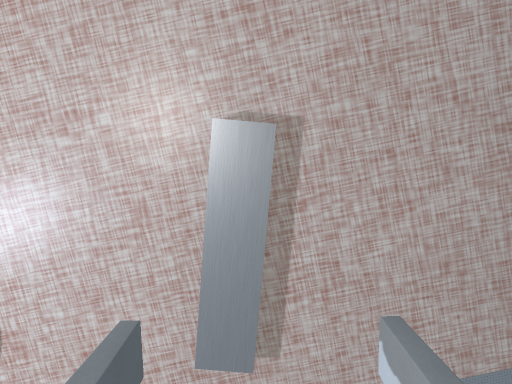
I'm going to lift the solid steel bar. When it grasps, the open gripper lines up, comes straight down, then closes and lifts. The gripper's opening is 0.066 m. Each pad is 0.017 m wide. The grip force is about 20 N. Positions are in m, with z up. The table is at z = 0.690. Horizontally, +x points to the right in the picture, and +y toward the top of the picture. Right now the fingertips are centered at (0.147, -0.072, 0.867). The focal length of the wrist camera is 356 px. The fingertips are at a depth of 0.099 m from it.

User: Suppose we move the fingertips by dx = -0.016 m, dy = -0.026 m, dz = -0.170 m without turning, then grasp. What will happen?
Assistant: It's held firmly, and lifts cleanly.
